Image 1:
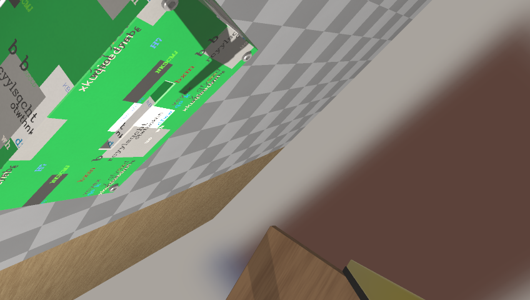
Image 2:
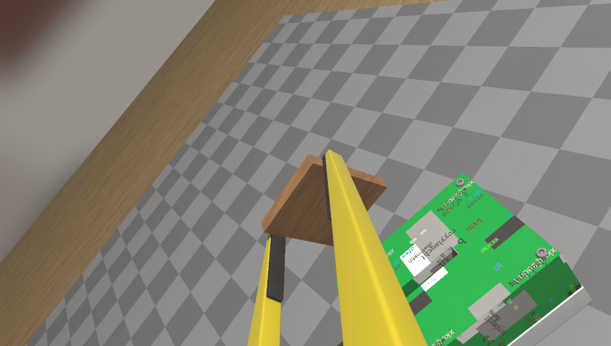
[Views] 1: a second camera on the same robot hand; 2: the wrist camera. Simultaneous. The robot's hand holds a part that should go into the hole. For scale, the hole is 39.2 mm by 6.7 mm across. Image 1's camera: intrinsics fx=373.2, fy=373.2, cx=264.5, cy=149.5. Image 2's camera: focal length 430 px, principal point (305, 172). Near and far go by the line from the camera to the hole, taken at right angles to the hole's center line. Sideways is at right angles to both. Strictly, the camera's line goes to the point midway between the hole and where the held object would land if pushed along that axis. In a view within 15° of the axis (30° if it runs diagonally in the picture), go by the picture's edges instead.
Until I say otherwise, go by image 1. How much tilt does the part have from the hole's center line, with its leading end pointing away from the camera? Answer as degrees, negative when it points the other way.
13
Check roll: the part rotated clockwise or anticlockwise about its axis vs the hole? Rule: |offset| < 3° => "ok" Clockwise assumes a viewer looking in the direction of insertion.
clockwise
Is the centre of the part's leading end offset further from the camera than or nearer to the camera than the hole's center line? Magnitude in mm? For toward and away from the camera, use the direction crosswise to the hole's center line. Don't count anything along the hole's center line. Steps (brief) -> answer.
Image 1: leading end at (243, 273), hole at (136, 117)
Image 2: leading end at (359, 213), hole at (426, 272)
Let g be the gap along the axis, d the offset away from image 1's camera, and s the offset to the right in image 1
s ≈ -2.7 mm
In image 1 it looks 63.0 mm out along the axis: 0.9 g + 0.44 d = 63.0
In image 2 it looks 0.7 mm across the axis (down is positive): -0.58 d + 0.82 s = 0.7
Solving: g = 72.5 mm, d = -5.0 mm
Answer: nearer, 5.0 mm
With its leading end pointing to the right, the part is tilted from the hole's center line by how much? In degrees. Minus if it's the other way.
-16
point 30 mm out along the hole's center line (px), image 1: (180, 175)
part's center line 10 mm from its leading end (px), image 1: (267, 290)
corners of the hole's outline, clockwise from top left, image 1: (165, 81), (174, 84), (111, 149), (99, 149)
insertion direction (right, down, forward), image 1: [-0.62, -0.76, 0.19]
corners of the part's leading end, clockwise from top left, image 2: (382, 178), (387, 187), (337, 247), (333, 237)
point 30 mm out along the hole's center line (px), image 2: (399, 248)
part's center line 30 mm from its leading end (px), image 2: (304, 199)
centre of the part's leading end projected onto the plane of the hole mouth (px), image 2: (432, 279)
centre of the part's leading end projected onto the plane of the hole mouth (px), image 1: (127, 115)
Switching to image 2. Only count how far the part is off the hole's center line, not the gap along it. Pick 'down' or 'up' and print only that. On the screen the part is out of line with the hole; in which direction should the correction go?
up
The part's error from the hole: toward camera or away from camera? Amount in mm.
Toward camera, 5.7 mm.
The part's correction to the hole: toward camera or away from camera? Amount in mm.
Away from camera, 5.7 mm.
